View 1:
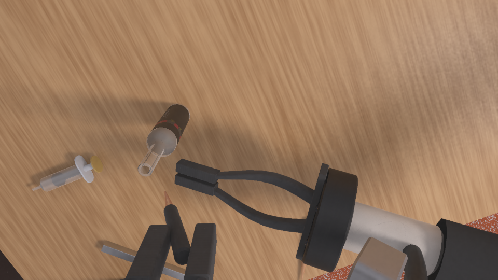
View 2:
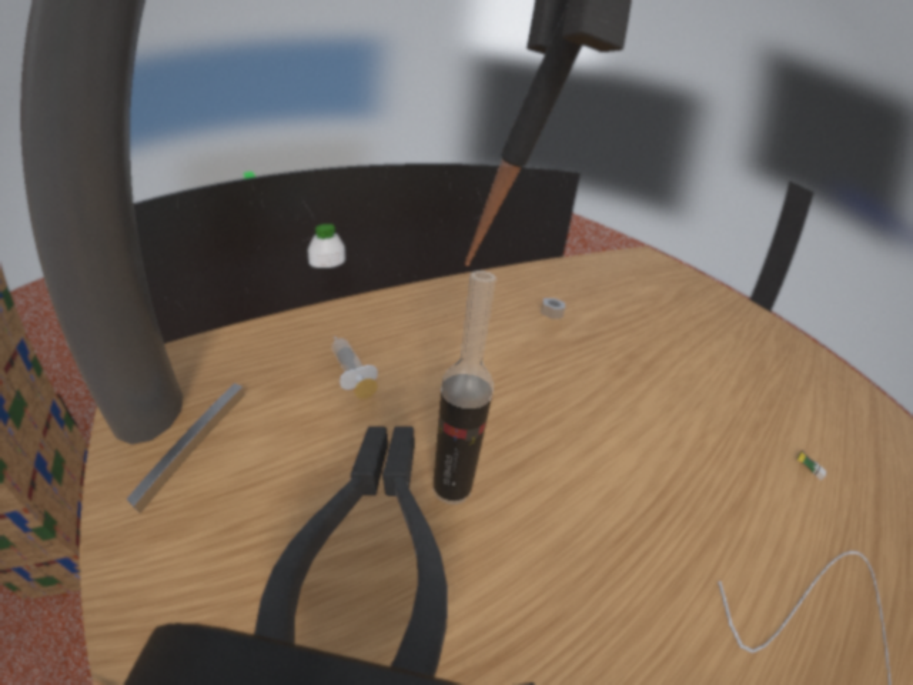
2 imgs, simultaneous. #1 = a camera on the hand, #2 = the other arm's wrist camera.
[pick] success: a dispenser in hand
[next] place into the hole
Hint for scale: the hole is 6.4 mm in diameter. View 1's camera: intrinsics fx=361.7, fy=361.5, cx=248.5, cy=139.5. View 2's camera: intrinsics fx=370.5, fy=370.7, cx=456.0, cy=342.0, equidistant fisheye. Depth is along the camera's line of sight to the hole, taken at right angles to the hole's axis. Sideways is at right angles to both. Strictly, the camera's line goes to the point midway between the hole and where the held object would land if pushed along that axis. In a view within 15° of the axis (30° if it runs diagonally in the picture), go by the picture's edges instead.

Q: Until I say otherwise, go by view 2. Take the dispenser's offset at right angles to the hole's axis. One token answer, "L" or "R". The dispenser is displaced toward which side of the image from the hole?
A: L
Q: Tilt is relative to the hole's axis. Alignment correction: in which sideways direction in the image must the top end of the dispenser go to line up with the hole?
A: Left
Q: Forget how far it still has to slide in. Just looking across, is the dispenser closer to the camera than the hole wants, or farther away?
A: closer
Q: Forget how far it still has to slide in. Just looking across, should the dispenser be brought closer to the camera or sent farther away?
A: farther away
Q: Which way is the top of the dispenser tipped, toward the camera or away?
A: toward
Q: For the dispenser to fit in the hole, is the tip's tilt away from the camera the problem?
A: Yes
